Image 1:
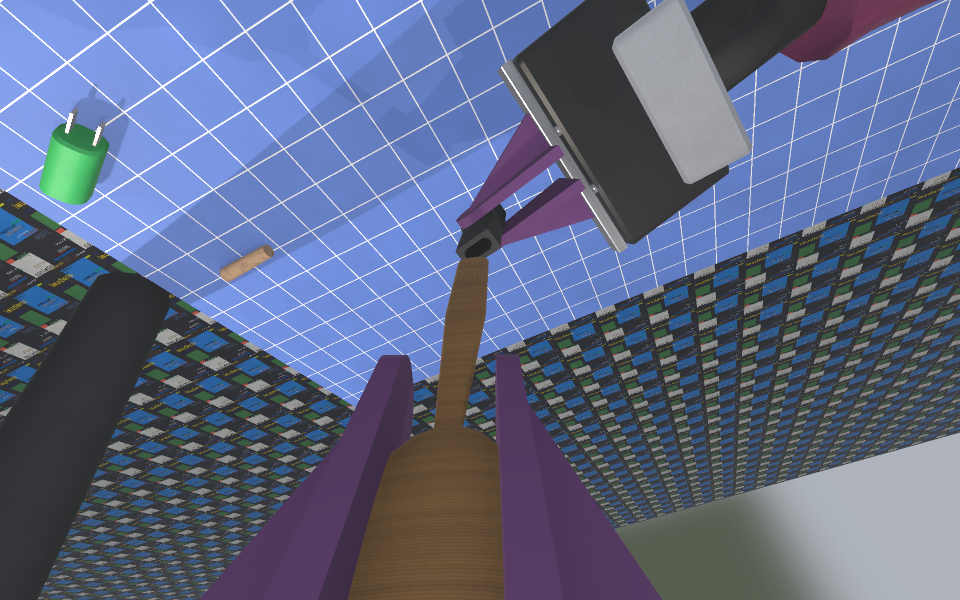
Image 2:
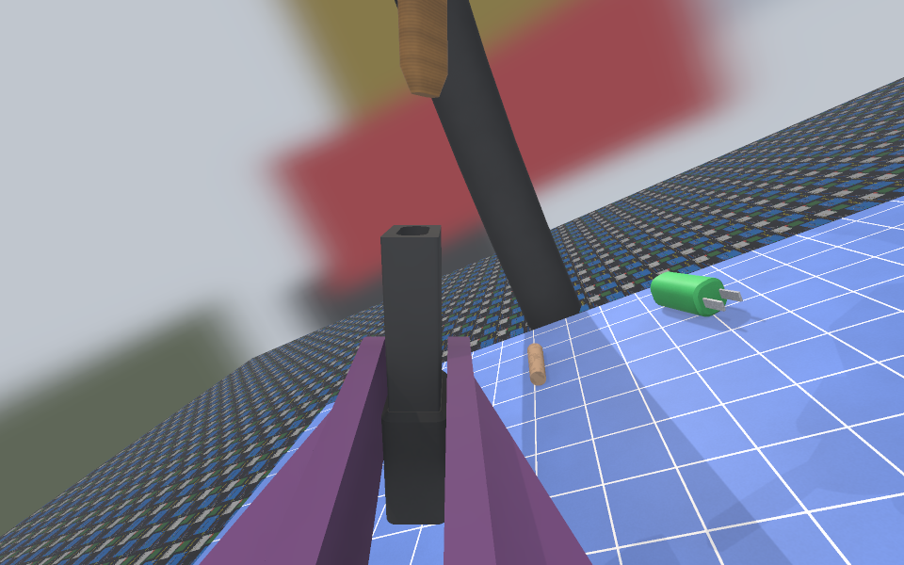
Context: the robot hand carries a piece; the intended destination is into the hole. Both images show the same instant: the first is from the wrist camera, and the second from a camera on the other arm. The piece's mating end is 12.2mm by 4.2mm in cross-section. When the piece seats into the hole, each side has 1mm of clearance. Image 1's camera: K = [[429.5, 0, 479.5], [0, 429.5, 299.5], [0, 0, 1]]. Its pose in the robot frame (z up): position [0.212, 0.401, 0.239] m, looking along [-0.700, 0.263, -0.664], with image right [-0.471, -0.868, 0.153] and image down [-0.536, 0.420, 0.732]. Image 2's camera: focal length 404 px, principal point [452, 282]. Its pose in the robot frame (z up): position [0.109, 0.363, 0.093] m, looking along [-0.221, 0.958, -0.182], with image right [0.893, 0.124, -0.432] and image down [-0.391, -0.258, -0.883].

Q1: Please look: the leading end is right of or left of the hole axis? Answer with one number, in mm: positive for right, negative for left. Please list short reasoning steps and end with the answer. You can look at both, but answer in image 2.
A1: Leading end at [425, 95], hole at [413, 230]
Gap along the axis ≈ 25.0 mm
Pushed straight in, it lands at [427, 232]
Its miss has a component of 13.7 px right
Scale that way ≈ 4.98 px/mm
Offset = 13.7 / 4.98 = 2.8 mm
Final answer: 2.8
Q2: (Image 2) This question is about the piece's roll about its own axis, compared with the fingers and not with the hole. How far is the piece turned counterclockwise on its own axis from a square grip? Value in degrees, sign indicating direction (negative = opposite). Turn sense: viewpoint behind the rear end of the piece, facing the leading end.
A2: 7
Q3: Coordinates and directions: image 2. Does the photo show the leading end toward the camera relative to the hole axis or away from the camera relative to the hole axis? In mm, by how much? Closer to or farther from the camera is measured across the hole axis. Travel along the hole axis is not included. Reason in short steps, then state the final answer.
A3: Image 2: leading end at [425, 95], hole at [413, 230]
Image 1: leading end at [473, 260], hole at [478, 249]
Let g be the gap along the axis, d the offset away from image 2's camera, and s the offset to the right in image 2
s ≈ 2.7 mm
In image 2 it looks 24.5 mm out along the axis: 0.99 g + 0.13 d = 24.5
In image 1 it looks 4.7 mm out along the axis: 0.32 g + 0.76 d - 0.57 s = 4.7
Solving: g = 25.1 mm, d = -2.3 mm
Final answer: toward, 2.3 mm
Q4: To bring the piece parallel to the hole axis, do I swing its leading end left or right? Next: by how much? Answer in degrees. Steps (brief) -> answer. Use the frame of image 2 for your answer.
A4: Leading end at [425, 95]
10 mm back along its center line: [424, 32]
If it were straight, that would be at [424, 33]
The difference has a component of 0.2 px left
At about 5.7 px/mm, that's 0.2 / 5.7 = 0.0 mm
Its rear end leans asin(0.0 / 10) = 0° that way
Final answer: 0 degrees
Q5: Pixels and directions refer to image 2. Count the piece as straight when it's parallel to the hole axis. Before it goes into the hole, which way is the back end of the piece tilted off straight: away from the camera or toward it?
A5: The back end is tilted 2° toward the camera.
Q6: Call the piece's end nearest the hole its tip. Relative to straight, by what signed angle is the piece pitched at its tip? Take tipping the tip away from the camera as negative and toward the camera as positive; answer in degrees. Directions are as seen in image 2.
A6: -2°
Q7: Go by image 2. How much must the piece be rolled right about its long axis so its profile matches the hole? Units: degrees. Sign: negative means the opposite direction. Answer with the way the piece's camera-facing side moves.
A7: 29
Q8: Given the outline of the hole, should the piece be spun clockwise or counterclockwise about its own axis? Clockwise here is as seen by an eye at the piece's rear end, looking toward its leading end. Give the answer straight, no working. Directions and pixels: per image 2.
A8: counterclockwise
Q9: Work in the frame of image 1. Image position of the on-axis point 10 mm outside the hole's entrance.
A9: [476, 256]
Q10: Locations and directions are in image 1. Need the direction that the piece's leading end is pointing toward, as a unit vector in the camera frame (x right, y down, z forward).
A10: [0.04, -0.41, 0.91]
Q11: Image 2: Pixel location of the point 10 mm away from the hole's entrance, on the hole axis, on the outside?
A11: [412, 179]
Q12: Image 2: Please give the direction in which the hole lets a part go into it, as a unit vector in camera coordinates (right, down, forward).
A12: [0.00, 0.97, 0.26]
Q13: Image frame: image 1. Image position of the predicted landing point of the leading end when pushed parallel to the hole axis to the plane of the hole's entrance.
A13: [478, 241]
